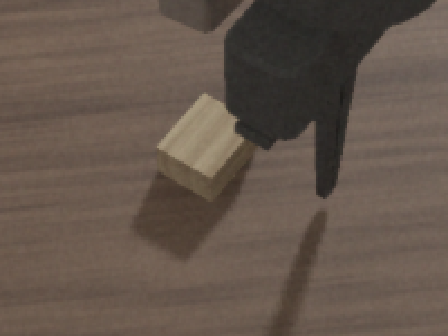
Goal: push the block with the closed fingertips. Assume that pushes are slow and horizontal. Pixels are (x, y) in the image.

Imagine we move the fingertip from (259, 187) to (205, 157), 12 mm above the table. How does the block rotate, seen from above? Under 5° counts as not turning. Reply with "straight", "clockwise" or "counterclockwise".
clockwise
